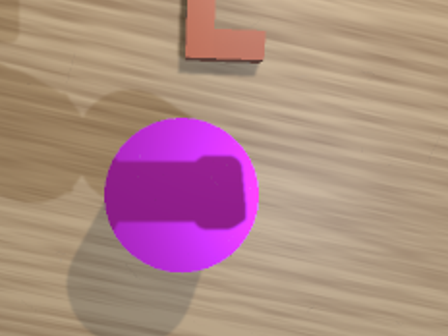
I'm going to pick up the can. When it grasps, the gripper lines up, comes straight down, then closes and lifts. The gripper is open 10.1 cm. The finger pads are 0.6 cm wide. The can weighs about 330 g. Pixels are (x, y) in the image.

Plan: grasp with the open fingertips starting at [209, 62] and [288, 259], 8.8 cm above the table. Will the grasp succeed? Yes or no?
No
